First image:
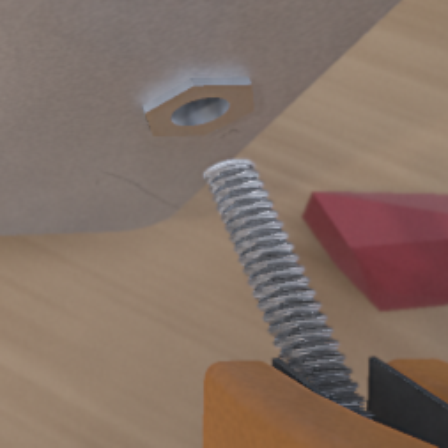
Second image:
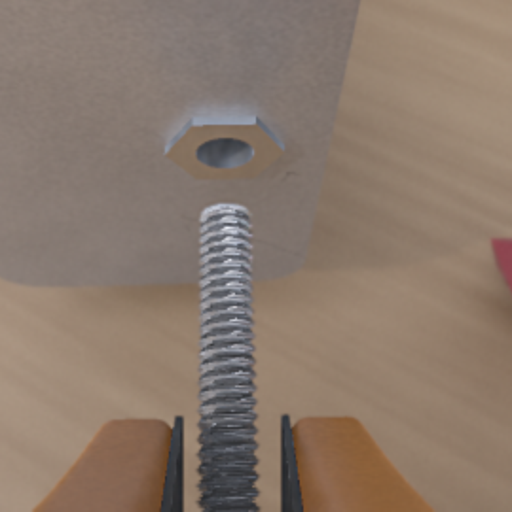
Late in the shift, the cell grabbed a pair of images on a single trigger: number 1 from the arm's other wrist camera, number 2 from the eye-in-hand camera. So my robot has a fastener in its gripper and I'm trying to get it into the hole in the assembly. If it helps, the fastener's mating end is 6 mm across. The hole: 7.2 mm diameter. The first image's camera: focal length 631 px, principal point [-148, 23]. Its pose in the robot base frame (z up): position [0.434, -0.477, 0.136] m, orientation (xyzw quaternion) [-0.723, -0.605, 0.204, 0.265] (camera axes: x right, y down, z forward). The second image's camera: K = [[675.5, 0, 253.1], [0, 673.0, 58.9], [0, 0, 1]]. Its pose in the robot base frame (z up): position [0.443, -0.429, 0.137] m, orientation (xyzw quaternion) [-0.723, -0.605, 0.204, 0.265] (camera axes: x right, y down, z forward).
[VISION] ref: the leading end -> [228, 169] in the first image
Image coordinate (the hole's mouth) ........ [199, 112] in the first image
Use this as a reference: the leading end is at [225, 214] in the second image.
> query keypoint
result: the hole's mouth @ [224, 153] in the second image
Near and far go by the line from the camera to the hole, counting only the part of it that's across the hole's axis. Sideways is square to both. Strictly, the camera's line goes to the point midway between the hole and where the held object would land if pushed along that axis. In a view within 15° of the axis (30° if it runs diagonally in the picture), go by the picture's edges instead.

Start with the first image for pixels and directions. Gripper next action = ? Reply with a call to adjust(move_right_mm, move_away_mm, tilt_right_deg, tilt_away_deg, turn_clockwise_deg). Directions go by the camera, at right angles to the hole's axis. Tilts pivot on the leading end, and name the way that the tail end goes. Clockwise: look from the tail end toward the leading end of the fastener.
adjust(-0.3, 0.4, 0, 0, 0)

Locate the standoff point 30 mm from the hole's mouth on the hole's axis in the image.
[314, 368]

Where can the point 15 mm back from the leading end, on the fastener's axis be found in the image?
[285, 298]

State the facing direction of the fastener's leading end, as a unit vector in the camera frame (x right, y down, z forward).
[-0.03, -0.78, 0.63]

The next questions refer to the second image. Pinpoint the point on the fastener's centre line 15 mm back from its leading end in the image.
[227, 352]

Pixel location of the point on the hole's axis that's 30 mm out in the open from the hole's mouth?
[228, 427]

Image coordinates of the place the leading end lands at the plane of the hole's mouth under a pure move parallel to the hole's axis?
[225, 151]

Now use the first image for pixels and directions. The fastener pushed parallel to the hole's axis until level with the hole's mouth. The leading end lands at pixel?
[201, 110]

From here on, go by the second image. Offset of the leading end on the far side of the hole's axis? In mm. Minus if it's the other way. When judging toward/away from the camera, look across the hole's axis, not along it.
-0.5

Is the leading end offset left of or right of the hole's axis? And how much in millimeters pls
0.0 mm
